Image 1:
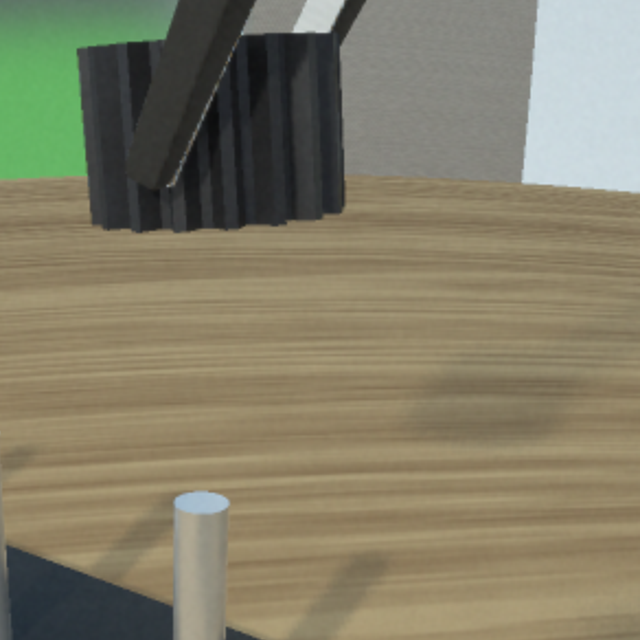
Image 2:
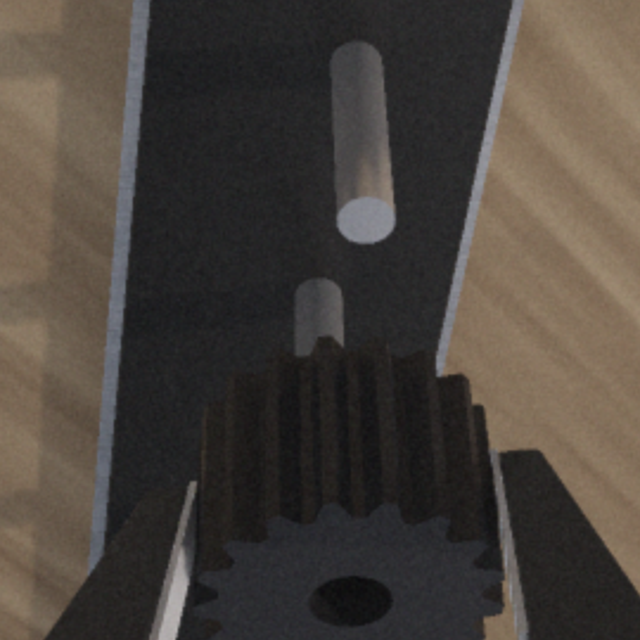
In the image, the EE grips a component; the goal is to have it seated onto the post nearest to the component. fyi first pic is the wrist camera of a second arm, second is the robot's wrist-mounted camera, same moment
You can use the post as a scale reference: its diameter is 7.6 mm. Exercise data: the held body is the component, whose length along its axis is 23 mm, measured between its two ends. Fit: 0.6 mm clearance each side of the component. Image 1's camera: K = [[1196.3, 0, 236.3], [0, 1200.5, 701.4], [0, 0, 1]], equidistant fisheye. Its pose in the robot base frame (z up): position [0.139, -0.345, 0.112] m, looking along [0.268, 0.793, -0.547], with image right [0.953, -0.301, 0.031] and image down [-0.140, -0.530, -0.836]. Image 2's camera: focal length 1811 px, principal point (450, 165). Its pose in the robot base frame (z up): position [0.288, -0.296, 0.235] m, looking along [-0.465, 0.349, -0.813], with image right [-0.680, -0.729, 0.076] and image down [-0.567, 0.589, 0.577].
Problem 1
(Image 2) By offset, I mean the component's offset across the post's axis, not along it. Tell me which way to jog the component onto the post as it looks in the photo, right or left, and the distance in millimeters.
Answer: Right, 4 millimeters
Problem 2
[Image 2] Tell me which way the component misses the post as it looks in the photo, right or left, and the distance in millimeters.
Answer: Left, 4 millimeters
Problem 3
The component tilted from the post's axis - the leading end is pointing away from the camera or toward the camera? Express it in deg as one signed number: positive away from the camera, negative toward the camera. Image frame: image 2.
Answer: -5
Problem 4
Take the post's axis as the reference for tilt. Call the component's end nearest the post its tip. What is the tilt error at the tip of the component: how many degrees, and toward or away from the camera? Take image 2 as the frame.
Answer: 5° toward the camera
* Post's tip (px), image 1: (201, 502)
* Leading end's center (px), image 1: (218, 212)
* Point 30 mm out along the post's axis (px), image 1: (206, 287)
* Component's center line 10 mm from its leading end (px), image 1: (213, 136)
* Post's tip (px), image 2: (366, 220)
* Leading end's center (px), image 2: (344, 434)
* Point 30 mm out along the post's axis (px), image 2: (376, 375)
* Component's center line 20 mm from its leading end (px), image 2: (350, 581)
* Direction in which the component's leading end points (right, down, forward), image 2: [-0.08, -0.65, 0.76]
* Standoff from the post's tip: 39 mm
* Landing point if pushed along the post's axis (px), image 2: (335, 225)
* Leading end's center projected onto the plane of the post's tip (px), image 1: (211, 491)
